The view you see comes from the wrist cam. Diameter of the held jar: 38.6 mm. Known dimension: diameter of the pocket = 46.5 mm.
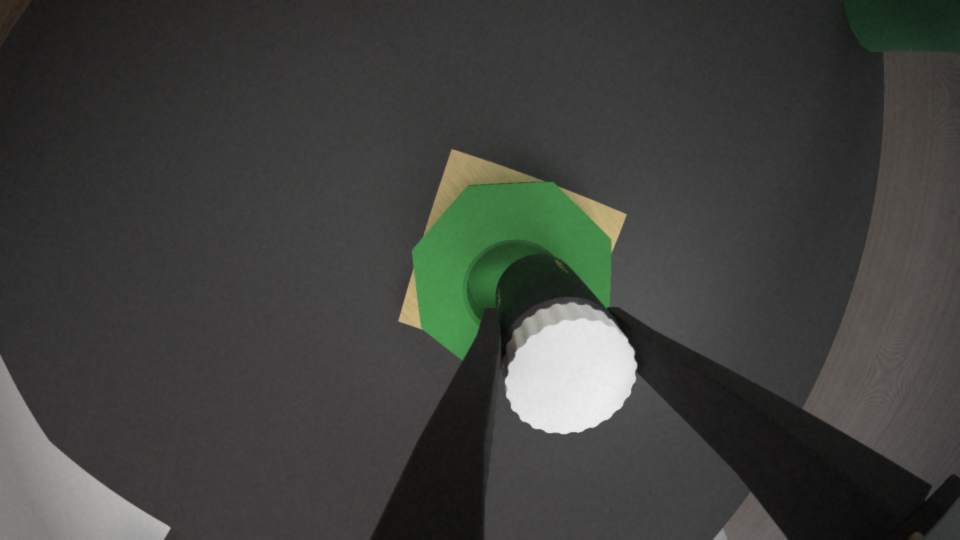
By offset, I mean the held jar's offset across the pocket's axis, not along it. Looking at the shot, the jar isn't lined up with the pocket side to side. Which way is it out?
Right
